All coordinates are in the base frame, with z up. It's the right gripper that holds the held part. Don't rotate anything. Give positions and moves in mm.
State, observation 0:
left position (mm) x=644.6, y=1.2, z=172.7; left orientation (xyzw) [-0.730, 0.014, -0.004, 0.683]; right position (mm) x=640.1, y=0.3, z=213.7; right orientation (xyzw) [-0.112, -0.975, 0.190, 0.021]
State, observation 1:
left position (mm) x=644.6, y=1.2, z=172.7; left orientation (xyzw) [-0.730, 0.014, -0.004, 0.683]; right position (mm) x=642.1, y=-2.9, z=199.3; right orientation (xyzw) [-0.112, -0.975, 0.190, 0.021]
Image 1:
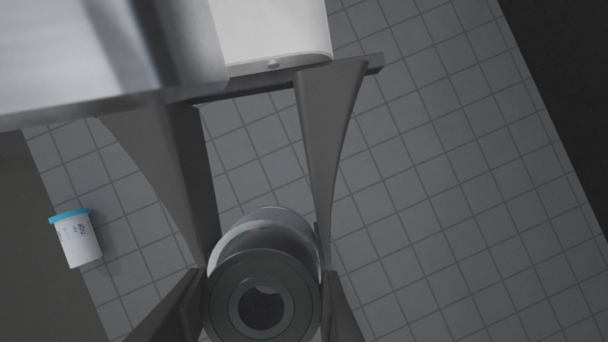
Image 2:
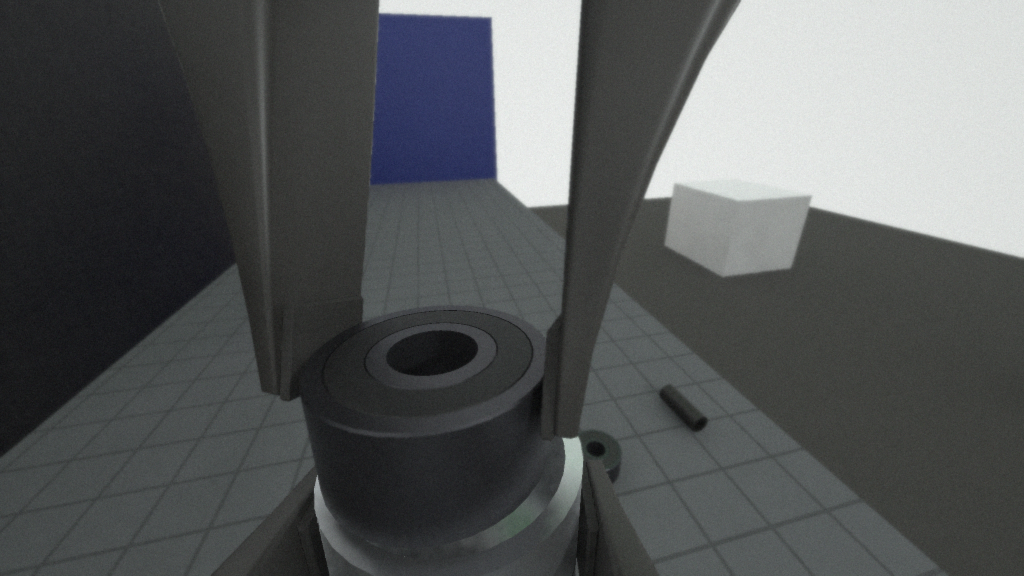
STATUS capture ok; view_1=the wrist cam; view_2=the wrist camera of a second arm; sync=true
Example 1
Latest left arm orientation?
[-0.730, 0.014, -0.004, 0.683]
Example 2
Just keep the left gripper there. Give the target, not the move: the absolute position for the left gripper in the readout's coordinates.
x=644.6, y=1.2, z=172.7
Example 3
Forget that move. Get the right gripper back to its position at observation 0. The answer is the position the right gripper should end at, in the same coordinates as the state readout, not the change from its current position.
x=640.1, y=0.3, z=213.7
